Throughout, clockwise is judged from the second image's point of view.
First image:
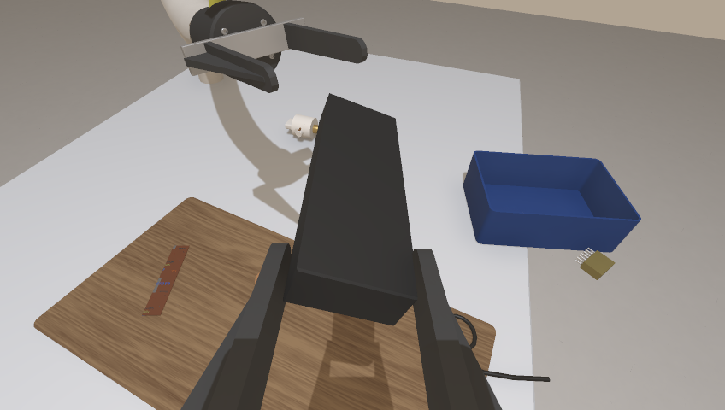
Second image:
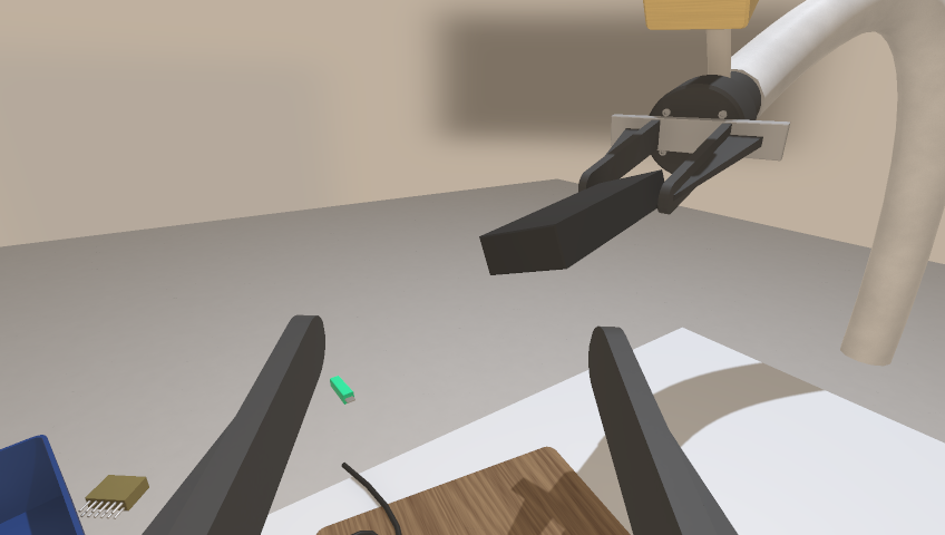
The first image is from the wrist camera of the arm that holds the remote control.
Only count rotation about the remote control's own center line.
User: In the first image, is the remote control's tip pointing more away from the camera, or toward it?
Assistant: away

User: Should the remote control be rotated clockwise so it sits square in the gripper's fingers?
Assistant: yes
